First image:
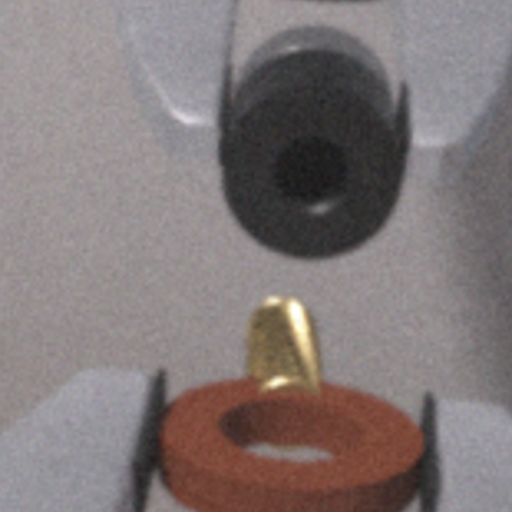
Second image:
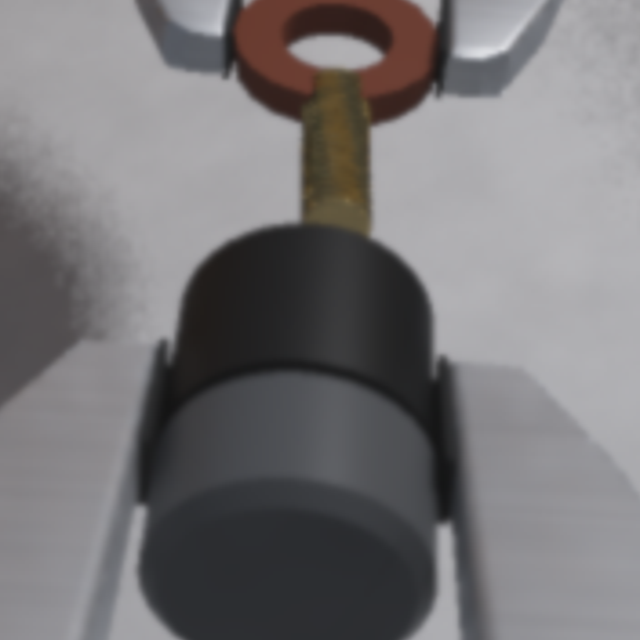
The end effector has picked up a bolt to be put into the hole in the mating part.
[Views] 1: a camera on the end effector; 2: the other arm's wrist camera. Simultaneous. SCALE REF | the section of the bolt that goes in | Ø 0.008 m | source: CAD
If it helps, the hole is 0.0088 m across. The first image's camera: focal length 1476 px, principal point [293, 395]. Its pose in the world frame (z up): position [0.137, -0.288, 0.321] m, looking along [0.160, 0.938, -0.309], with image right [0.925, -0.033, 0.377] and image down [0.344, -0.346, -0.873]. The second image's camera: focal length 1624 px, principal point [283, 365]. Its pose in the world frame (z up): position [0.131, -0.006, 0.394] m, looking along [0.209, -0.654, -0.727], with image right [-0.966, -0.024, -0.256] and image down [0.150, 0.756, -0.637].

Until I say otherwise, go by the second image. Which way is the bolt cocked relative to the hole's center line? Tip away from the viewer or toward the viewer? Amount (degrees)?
away, 5°
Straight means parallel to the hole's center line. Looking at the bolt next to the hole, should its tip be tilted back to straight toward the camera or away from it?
Its tip should be tilted back toward the camera.
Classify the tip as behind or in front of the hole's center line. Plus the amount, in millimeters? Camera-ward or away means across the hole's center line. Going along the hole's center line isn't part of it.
behind, 9.2 mm
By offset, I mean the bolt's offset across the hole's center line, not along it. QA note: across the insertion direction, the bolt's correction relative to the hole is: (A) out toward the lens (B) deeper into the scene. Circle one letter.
A
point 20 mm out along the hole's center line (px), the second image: [315, 194]
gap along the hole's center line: 26.7 mm
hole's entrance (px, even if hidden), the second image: [306, 324]
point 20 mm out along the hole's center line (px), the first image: [311, 232]
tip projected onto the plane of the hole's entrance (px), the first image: [286, 242]
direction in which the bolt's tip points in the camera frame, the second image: [-0.02, 0.72, -0.69]
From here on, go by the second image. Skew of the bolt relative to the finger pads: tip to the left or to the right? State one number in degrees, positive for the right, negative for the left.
4
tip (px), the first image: [281, 329]
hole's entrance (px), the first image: [312, 175]
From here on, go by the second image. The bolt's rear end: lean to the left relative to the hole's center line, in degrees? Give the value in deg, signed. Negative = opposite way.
2
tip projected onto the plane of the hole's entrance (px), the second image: [326, 400]
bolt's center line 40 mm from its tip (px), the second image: [336, 14]
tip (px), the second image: [335, 229]
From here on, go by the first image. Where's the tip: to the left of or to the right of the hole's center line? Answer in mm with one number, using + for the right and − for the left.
-2.9
